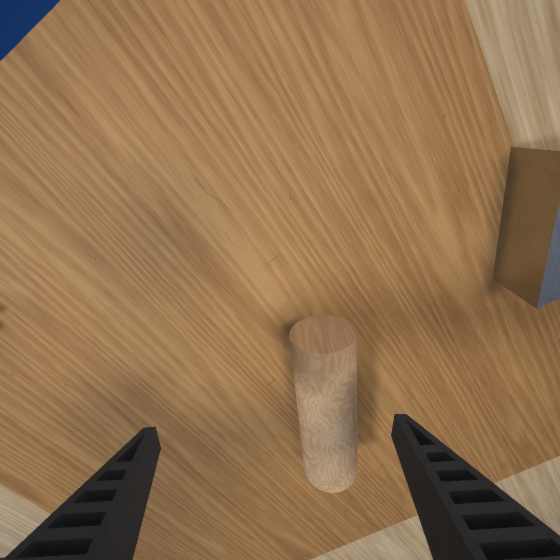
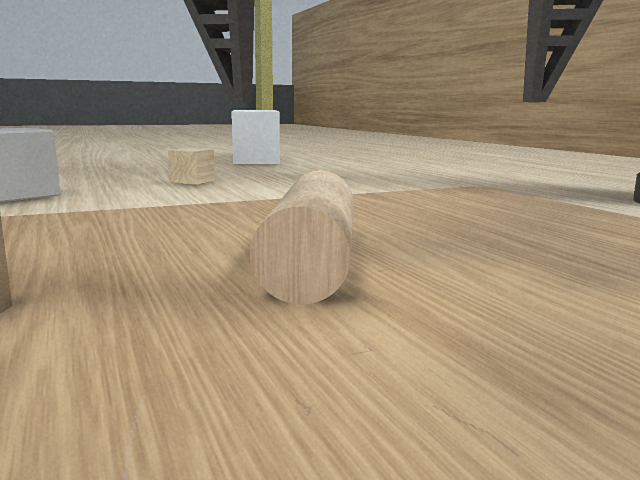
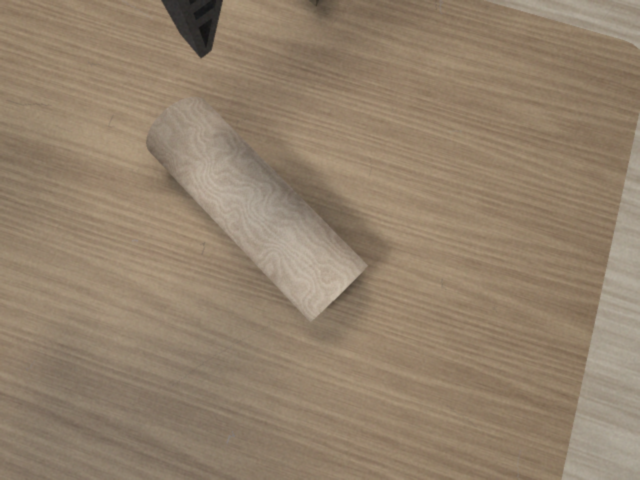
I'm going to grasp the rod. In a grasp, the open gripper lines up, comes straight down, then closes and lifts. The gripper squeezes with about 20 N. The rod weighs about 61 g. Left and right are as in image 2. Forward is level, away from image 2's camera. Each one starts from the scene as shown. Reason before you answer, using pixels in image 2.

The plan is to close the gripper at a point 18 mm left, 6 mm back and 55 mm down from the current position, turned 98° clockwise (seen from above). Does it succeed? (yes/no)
Open fingertips: (278, 311) and (355, 236)
Their height above the table: 15 mm
Way in: a finger hits the rod at (343, 203).
Answer: no

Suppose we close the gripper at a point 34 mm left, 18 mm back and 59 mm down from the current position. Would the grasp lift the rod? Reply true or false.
Open fingertips: (143, 279) and (419, 295)
Their height above the table: 11 mm
Way in: clear.
Between the pads: nothing. They close 6 mm to the side of it.
Answer: false

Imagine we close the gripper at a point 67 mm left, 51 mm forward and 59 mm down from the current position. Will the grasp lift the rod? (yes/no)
Open fingertips: (118, 232) and (316, 241)
Their height above the table: 11 mm
Way in: a finger hits the rod at (314, 188).
Answer: no

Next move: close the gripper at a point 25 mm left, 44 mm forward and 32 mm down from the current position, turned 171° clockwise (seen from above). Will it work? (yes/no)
Open fingertips: (200, 176) and (418, 178)
Their height above the table: 38 mm
Way in: clear.
Between the pads: nothing. They close 3 mm short of it.
Answer: no

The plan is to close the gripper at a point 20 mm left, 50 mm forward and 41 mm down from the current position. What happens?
Open fingertips: (218, 193) and (426, 200)
Their height above the table: 29 mm
Way in: clear.
The fingers overlap it by 6 mm from their tips.
They meet a corner or a slope.
That's too steep for friction to hold.
Answer: It slips out of the fingers as they lift.
